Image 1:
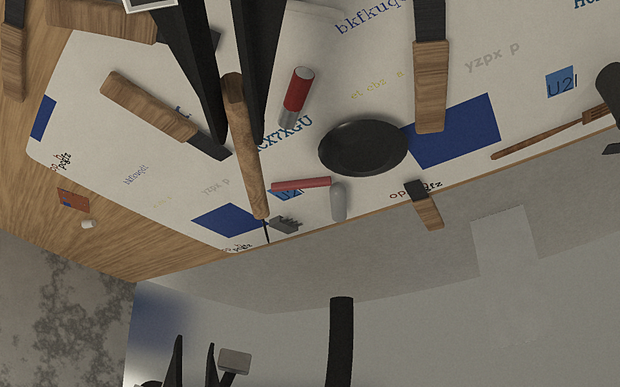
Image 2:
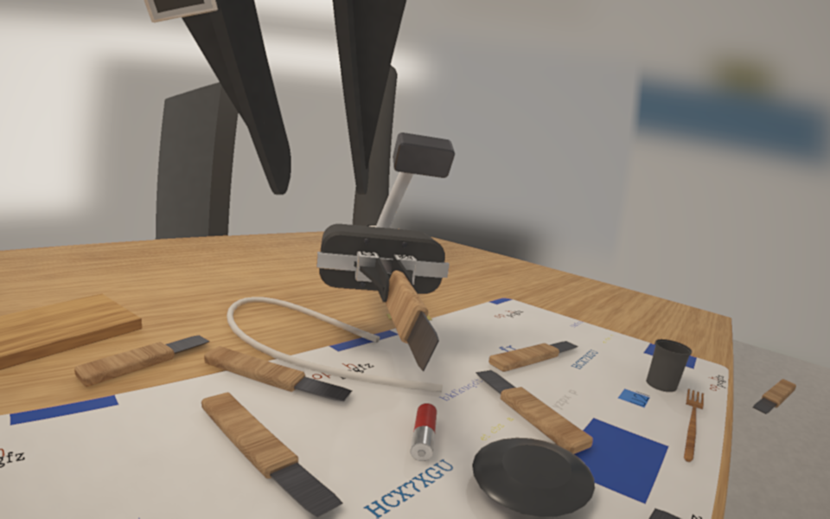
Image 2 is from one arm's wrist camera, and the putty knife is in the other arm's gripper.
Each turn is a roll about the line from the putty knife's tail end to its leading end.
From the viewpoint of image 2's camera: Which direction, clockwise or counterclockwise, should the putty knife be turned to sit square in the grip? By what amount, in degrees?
counterclockwise, 17.8°
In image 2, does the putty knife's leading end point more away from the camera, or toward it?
toward
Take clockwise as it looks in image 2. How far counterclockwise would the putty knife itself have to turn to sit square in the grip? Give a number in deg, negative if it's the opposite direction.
17.8
